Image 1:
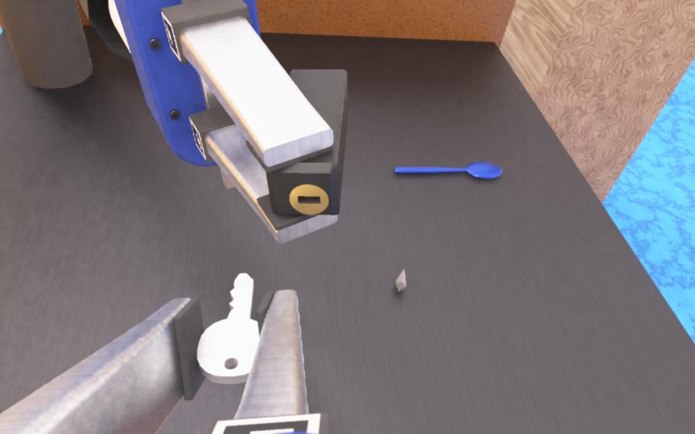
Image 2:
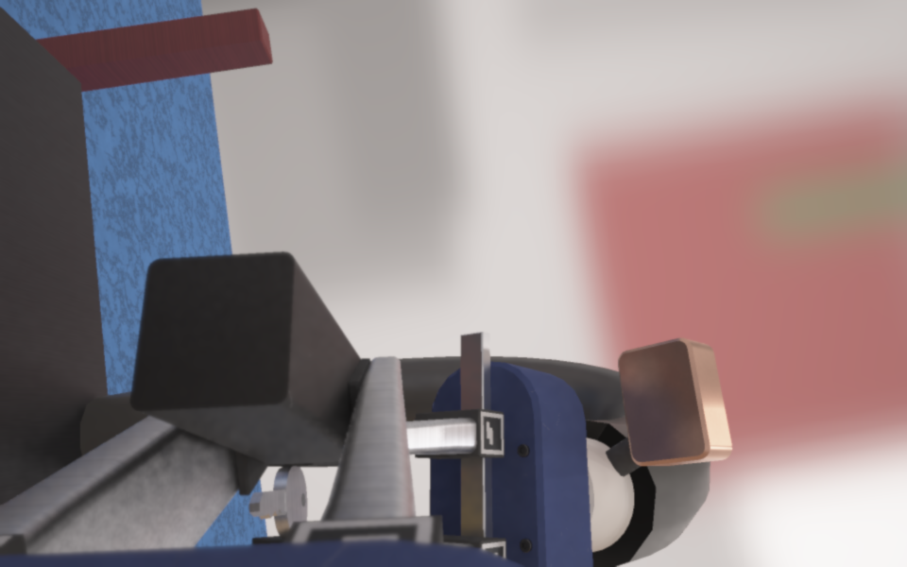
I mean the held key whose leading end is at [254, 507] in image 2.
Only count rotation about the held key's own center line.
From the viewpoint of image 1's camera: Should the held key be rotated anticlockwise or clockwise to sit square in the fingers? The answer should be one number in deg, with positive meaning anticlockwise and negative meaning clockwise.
6
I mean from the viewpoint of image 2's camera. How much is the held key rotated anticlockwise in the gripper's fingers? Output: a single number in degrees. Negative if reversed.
6
